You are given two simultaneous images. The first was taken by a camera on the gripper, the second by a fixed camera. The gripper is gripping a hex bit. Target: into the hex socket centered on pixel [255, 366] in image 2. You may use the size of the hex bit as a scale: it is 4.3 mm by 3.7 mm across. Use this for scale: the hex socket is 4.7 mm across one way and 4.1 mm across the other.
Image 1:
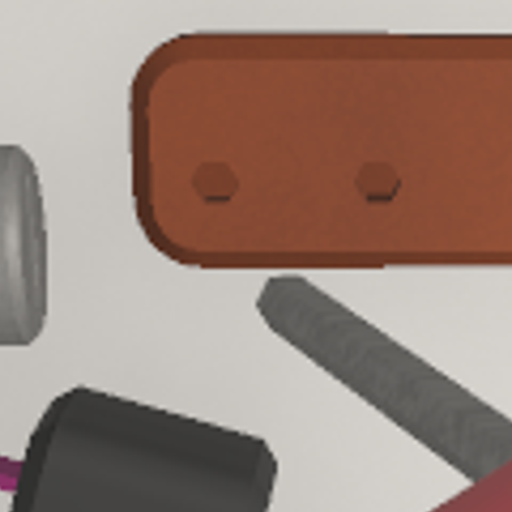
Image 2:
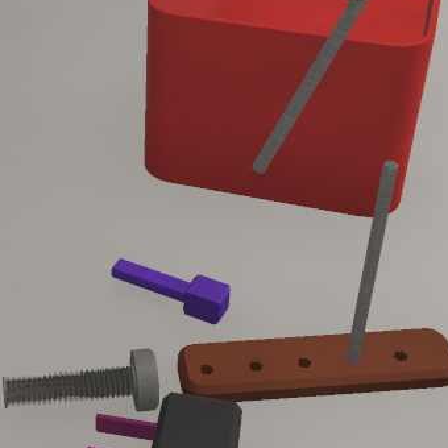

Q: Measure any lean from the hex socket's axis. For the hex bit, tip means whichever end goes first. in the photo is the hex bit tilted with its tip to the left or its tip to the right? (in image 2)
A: left

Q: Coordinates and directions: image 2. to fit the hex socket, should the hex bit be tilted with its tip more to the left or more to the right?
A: right

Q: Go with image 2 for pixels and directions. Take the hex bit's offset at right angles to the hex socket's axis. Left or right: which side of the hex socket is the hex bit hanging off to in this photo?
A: left

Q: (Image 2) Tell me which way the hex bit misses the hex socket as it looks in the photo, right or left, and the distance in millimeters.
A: Left, 5 millimeters

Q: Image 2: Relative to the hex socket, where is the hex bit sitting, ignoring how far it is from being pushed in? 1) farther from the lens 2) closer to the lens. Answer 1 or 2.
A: 1

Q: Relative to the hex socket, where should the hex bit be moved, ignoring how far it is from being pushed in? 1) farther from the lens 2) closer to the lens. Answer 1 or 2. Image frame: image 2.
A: 2

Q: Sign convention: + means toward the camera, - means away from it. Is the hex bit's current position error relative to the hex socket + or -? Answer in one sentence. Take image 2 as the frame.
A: The error is -.
